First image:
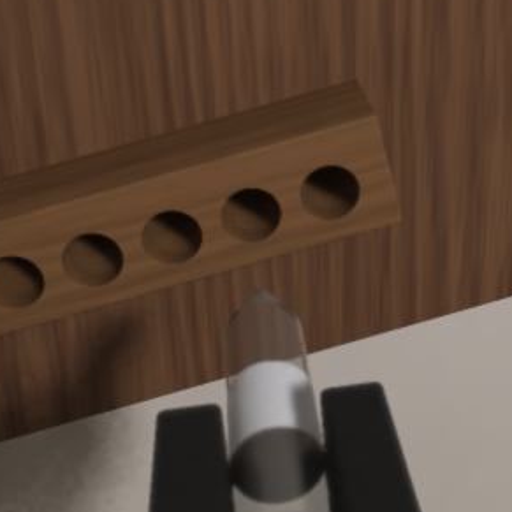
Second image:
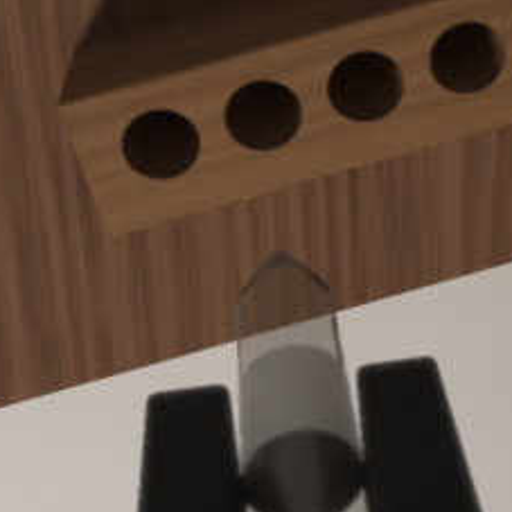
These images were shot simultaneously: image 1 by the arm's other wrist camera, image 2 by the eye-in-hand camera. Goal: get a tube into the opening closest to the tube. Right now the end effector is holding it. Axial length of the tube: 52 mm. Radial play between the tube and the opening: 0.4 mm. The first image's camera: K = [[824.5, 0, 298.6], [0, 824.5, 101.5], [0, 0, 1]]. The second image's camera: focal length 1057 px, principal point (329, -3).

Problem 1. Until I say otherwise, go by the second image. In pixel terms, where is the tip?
(279, 259)
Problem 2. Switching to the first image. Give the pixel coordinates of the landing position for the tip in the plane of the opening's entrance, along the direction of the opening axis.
(249, 200)
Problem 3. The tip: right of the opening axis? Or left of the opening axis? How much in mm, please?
0 mm
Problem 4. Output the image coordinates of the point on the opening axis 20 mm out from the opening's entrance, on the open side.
(256, 263)
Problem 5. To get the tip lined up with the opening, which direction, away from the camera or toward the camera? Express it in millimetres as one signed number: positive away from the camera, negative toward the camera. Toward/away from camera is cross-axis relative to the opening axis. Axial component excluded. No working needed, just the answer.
4
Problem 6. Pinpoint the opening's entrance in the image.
(251, 215)
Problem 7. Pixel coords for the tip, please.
(259, 296)
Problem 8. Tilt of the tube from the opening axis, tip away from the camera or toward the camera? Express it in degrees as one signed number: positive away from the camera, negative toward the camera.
0
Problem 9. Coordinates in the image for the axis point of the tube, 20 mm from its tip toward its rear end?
(267, 370)
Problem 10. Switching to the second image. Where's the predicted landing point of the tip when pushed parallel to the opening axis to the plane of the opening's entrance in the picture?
(266, 134)
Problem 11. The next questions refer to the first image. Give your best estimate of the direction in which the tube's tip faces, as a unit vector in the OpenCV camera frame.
[-0.10, -0.33, 0.94]
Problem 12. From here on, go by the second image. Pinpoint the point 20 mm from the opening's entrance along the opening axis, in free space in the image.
(269, 175)
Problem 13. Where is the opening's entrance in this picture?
(263, 115)
